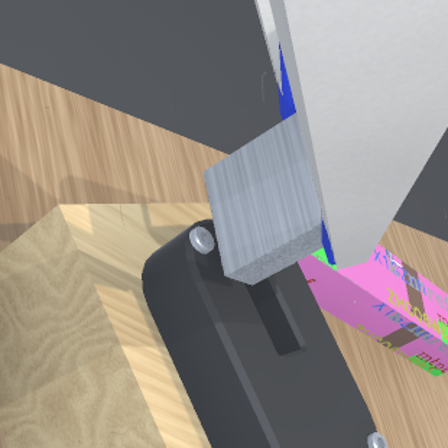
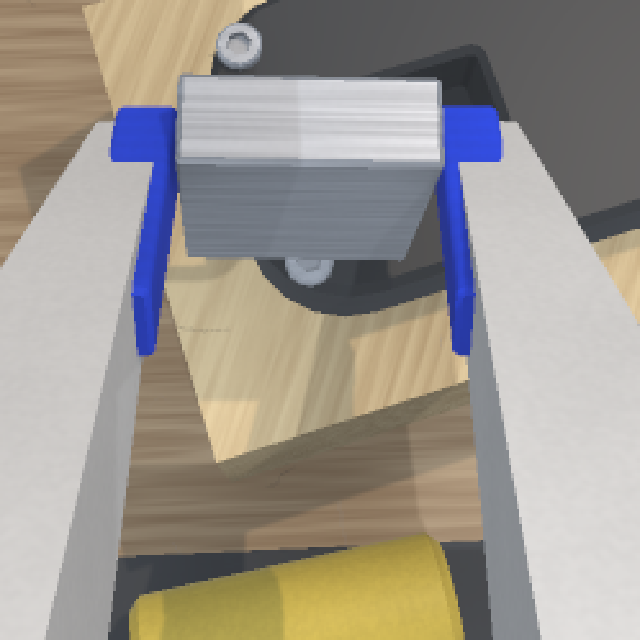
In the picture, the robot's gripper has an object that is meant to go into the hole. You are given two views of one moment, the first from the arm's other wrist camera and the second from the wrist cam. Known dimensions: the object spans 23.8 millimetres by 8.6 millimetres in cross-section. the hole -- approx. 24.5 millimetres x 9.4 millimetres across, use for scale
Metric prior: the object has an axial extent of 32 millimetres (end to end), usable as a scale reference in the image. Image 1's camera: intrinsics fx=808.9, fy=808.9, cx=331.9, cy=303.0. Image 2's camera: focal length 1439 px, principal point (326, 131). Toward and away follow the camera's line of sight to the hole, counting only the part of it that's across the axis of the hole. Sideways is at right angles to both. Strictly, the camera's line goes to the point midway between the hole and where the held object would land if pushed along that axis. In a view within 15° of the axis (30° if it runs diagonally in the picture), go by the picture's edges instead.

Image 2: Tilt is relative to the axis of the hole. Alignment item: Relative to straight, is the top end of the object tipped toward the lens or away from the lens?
The top end is tipped 3° away from the lens.
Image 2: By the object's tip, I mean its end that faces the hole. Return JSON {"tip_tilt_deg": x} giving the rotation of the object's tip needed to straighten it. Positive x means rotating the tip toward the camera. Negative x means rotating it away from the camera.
{"tip_tilt_deg": -3}
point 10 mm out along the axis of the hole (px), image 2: (396, 88)
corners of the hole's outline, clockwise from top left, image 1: (230, 247), (256, 245), (304, 347), (281, 354)
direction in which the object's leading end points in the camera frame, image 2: [-0.06, 0.34, 0.94]
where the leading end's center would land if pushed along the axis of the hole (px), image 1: (211, 239)
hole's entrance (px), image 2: (390, 116)
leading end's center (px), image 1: (226, 228)
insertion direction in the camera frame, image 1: [-0.76, 0.44, 0.48]
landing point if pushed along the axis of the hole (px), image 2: (296, 231)
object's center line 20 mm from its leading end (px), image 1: (305, 182)
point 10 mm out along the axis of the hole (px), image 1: (303, 276)
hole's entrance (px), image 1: (268, 298)
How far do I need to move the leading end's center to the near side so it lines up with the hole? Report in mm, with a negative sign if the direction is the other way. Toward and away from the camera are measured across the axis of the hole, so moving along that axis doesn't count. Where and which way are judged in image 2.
-14.8
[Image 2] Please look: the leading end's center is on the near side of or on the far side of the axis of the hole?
near side
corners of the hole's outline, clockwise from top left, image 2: (277, 110), (476, 50), (503, 122), (301, 184)
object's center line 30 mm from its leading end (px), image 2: (309, 127)
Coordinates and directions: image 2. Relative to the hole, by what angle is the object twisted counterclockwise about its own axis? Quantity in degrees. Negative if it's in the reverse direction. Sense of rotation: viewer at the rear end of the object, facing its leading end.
-18
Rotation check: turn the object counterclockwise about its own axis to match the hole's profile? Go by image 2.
yes
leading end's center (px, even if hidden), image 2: (296, 222)
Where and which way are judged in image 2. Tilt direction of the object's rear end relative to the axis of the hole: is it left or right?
right
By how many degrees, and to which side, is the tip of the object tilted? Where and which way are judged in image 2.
2° to the left
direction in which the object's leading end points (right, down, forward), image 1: [-0.80, 0.39, 0.45]
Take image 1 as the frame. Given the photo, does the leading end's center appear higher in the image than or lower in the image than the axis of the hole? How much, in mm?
higher, 16.5 mm
